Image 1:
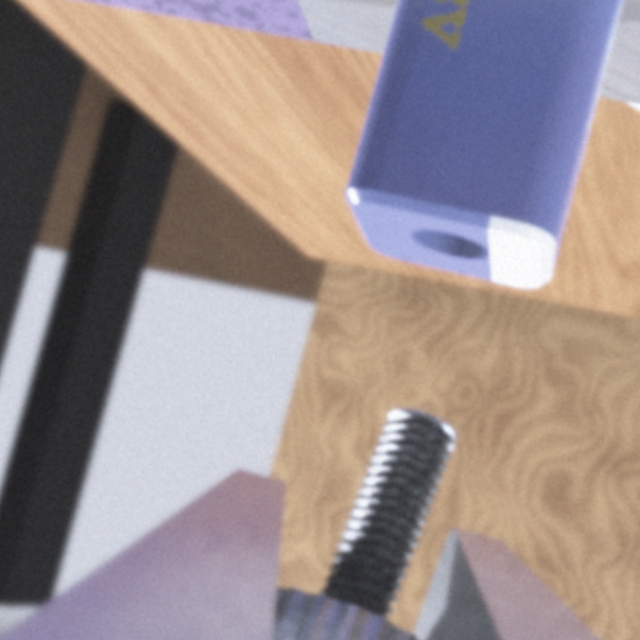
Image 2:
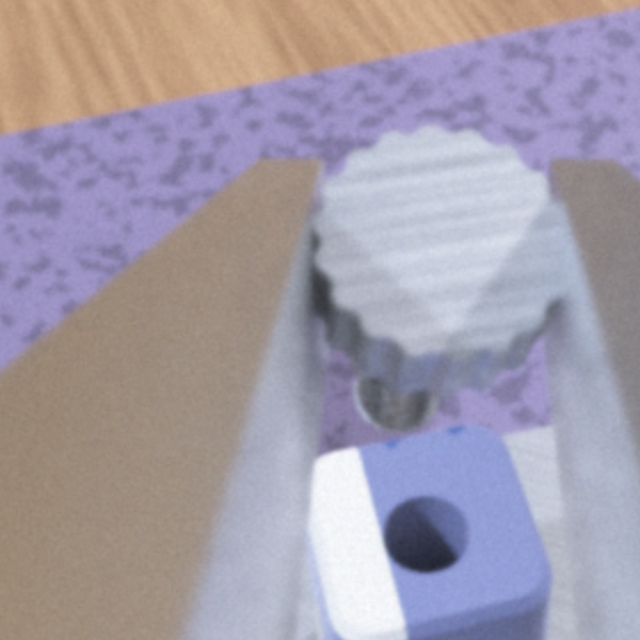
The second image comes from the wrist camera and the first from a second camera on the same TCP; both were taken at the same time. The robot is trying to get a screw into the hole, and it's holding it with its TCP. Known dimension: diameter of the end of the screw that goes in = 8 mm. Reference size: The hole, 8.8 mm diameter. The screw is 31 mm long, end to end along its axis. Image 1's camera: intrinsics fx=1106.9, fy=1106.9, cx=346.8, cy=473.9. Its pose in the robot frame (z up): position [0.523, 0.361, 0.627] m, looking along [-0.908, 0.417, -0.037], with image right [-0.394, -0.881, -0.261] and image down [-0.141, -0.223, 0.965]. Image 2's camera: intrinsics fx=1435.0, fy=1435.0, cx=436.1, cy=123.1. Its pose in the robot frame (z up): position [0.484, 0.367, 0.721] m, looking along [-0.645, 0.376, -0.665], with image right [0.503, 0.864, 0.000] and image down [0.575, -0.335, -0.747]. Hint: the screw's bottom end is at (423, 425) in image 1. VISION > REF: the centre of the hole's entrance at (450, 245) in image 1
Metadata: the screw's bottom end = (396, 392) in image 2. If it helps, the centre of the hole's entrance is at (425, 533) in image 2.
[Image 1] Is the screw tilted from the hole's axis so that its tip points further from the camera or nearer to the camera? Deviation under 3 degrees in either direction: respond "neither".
further

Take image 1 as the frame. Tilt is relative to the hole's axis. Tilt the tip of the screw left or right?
Left

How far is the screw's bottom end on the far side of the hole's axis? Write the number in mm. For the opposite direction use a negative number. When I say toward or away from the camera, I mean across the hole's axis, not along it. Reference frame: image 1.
+2.9

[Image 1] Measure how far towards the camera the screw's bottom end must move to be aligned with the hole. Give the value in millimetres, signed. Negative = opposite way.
+2.9
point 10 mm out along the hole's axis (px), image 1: (426, 335)
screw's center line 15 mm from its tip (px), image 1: (376, 550)
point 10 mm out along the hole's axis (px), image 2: (425, 474)
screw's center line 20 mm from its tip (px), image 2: (424, 300)
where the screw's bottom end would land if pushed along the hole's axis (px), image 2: (399, 511)
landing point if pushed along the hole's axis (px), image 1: (468, 256)

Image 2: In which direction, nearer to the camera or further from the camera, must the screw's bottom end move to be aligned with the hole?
nearer

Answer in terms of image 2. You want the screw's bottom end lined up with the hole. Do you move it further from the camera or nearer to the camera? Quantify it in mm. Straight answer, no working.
2.6 mm nearer
